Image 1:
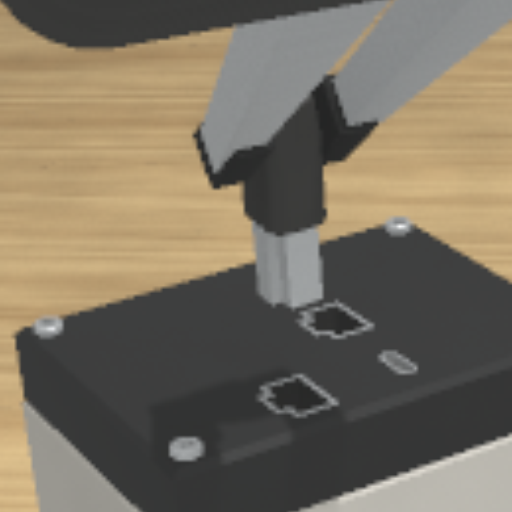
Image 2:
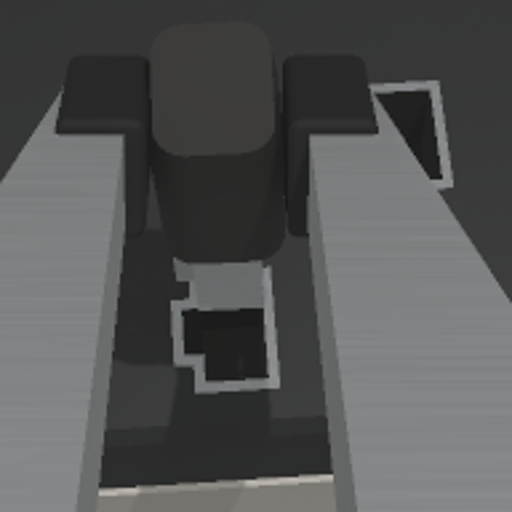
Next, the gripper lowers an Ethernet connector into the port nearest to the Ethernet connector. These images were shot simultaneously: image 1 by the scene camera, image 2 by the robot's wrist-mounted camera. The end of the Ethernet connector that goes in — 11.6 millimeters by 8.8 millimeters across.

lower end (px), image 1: (292,292)
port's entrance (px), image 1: (298,395)
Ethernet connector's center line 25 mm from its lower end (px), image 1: (280,165)
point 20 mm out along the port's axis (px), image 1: (292,299)
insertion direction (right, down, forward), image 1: [0.03, 0.84, 0.55]
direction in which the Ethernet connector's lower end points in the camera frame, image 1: [0.05, 0.81, 0.58]
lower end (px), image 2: (229,256)
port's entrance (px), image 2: (233,329)
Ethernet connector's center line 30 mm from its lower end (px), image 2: (216,127)
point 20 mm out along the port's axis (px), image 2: (232,257)
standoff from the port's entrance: 22 mm
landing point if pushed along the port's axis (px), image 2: (230,334)
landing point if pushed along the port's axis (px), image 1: (298,397)
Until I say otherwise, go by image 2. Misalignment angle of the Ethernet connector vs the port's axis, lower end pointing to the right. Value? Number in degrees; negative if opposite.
1.8
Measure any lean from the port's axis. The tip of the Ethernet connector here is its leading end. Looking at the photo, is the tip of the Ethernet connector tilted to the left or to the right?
To the right.
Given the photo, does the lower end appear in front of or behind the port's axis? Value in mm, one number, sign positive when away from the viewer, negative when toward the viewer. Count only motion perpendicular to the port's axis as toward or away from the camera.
-1
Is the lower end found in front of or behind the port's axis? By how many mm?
in front, 1 mm
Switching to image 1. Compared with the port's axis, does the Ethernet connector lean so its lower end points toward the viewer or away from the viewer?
away
